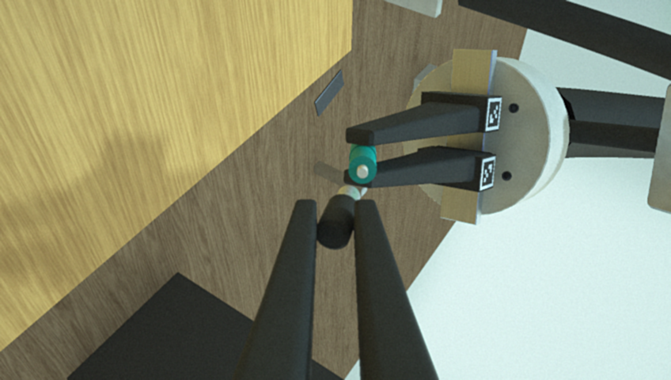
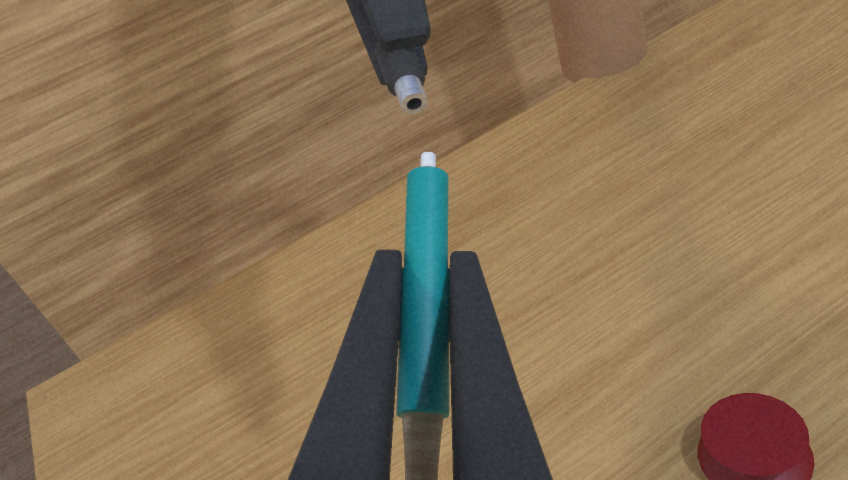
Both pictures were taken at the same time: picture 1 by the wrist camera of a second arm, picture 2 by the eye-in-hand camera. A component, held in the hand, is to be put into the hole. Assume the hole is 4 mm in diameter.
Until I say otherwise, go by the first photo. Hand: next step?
Swing the component's rear end 4° right and 19° closer to the camera, pivoting on its tip. Move the component 1 mm left and 1 mm closer to the camera. Then push it straight in.
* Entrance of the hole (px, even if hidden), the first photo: (349,195)
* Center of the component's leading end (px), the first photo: (362,173)
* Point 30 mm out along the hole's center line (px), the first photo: (366,155)
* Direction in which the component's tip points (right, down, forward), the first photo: [-0.05, 0.22, -0.97]
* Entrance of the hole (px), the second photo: (414,103)
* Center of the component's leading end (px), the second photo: (428,155)
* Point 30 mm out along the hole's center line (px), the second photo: (447,191)
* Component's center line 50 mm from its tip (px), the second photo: (423,357)
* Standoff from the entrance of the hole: 19 mm
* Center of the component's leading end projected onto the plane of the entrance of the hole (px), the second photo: (408,102)
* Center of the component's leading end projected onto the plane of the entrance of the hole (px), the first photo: (351,199)
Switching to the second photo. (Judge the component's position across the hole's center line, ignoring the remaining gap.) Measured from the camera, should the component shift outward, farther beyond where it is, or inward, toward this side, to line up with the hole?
Outward
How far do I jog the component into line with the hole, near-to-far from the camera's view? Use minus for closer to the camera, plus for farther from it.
+1 mm
